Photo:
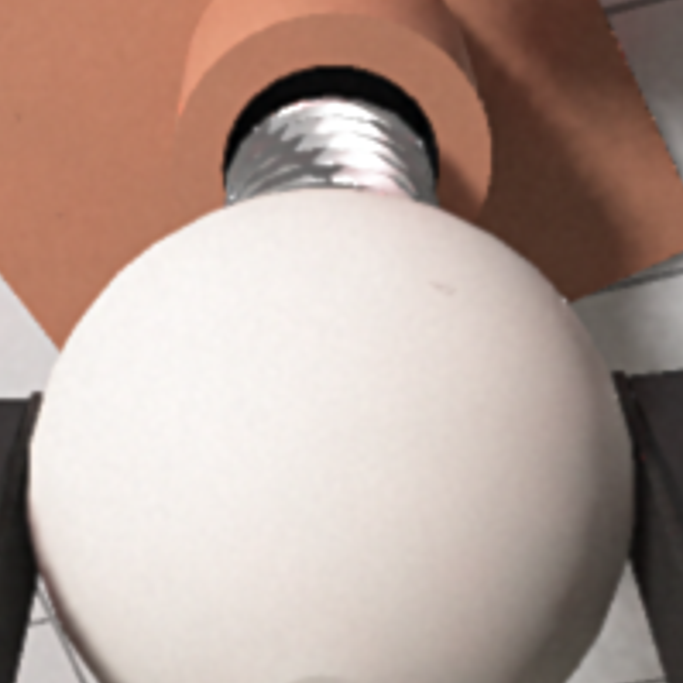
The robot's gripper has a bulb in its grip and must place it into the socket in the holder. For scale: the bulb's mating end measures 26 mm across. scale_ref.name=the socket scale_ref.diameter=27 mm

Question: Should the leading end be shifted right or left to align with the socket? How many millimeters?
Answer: 0 mm

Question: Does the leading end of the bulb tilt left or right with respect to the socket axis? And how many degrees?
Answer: right, 1.8°

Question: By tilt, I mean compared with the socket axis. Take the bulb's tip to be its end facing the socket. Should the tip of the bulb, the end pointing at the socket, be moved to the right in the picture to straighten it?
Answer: No

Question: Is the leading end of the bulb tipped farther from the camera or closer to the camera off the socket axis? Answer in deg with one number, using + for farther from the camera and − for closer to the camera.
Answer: -1.1

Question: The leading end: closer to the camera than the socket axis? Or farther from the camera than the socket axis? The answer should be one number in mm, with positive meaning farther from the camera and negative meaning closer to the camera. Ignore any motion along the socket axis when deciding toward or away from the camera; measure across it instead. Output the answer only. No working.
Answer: 1
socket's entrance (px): (330, 169)
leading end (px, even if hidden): (330, 191)
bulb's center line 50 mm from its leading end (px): (327, 437)
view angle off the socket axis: 24.9°
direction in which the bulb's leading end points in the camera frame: [0.06, -0.58, 0.81]
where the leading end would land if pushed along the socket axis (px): (329, 178)
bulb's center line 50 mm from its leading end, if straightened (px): (343, 428)
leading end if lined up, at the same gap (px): (331, 182)
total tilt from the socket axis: 2.1°
